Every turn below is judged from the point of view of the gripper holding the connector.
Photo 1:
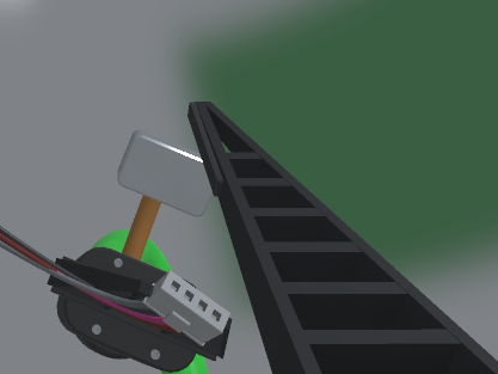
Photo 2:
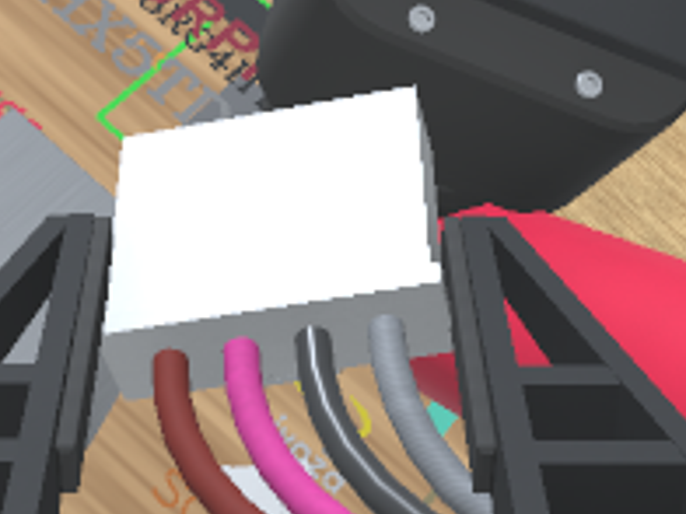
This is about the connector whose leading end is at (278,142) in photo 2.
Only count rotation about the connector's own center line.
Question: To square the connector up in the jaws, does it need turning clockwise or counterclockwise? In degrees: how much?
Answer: Clockwise, 14 degrees
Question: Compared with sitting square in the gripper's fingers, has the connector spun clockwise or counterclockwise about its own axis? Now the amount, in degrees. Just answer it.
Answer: Counterclockwise, 14 degrees
